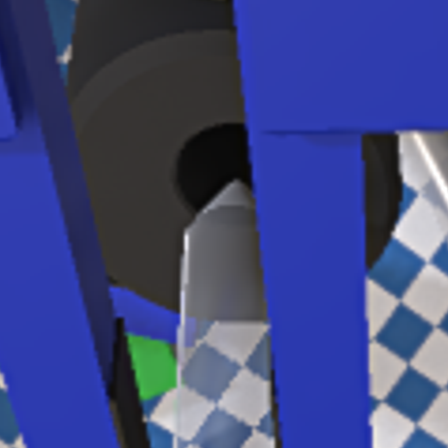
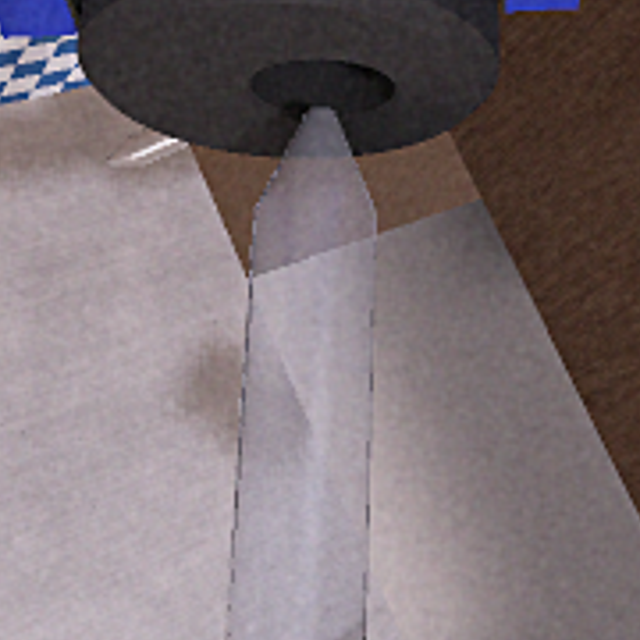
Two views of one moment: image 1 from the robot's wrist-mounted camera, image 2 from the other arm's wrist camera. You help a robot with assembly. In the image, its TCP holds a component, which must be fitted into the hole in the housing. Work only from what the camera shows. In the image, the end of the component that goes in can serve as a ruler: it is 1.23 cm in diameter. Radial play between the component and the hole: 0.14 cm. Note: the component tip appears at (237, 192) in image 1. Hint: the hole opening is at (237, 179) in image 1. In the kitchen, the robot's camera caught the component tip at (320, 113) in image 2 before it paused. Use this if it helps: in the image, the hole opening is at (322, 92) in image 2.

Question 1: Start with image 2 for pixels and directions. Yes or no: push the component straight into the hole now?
Yes. It's lined up and straight, so slide it straight in.
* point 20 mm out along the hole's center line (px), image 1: (235, 282)
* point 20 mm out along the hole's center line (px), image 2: (314, 279)
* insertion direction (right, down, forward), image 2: [-0.01, -0.90, 0.44]
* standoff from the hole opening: 2.4 mm
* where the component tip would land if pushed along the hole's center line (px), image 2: (321, 92)
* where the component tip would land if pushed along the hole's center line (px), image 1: (237, 180)
